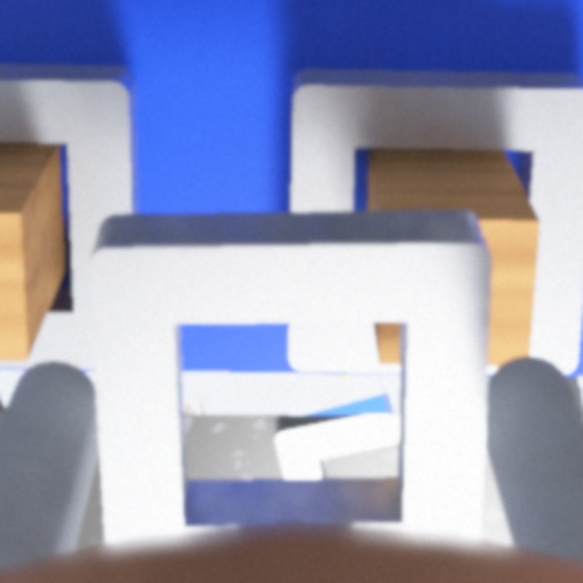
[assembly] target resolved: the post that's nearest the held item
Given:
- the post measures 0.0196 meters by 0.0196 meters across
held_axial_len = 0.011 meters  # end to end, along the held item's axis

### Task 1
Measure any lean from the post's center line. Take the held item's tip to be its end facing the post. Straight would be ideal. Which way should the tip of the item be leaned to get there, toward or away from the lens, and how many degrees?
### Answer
Away from the lens, 3°

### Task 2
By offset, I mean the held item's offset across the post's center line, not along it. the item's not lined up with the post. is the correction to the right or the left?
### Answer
to the right

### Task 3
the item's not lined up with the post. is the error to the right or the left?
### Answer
to the left

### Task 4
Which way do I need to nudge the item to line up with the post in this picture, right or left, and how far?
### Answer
Right, 21 mm
